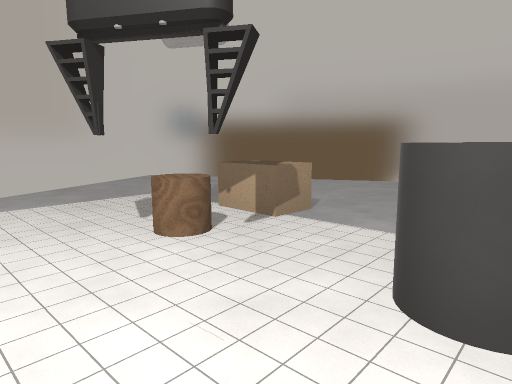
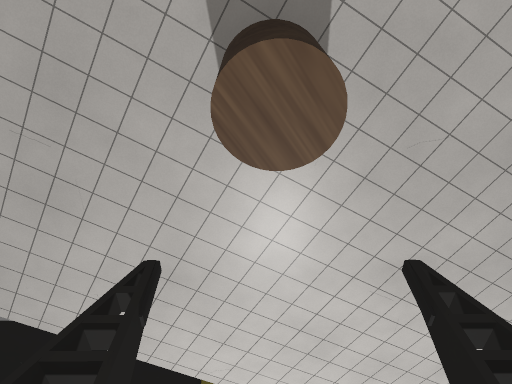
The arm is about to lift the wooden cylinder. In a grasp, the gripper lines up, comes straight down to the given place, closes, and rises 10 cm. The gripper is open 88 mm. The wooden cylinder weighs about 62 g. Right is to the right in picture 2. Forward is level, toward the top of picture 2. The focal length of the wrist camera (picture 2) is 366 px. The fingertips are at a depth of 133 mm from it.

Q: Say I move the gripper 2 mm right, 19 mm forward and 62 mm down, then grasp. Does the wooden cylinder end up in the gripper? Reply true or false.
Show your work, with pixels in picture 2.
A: Open fingertips: (187, 144) and (370, 144)
Their height above the table: 22 mm
Way in: clear.
The fingers overlap it by 27 mm from their tips.
They meet a corner or a slope.
That's too steep for friction to hold.
Answer: false
